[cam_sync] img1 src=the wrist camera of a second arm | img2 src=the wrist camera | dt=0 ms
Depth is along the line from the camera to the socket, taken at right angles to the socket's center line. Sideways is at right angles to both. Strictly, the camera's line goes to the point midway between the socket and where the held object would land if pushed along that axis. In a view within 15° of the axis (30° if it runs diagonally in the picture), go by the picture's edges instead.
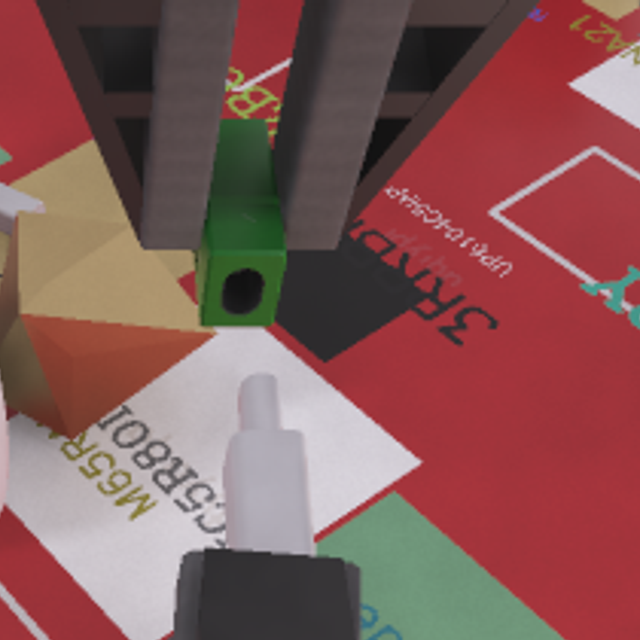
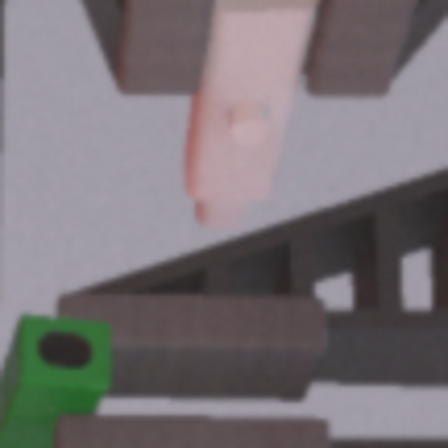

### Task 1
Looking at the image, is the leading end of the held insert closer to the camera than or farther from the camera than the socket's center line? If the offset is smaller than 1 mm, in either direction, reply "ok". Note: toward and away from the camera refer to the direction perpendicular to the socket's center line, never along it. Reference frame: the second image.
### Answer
Farther
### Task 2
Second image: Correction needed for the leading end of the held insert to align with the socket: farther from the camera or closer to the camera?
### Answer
Closer
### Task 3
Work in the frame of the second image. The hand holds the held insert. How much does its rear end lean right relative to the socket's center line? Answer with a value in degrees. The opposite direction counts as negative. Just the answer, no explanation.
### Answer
-10
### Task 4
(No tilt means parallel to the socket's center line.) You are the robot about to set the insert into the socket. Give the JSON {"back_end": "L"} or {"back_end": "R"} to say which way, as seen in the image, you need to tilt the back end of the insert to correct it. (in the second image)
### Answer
{"back_end": "R"}
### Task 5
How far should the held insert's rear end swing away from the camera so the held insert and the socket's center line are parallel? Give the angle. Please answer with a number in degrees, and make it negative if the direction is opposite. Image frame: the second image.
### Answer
5
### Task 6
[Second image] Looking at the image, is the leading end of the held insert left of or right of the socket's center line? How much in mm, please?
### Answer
Right, 8.1 mm
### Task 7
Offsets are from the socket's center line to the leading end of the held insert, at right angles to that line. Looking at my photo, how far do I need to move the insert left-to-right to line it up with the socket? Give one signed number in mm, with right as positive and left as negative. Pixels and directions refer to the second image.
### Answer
-8.1 mm
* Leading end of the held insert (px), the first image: (257, 389)
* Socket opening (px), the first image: (242, 292)
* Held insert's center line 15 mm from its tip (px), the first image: (269, 542)
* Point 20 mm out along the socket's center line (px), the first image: (259, 433)
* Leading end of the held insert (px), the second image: (221, 212)
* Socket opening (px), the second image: (64, 349)
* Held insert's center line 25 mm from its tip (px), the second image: (256, 25)
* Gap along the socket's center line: 24.1 mm
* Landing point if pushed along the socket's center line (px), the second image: (153, 342)
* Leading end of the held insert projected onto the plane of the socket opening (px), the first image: (236, 212)
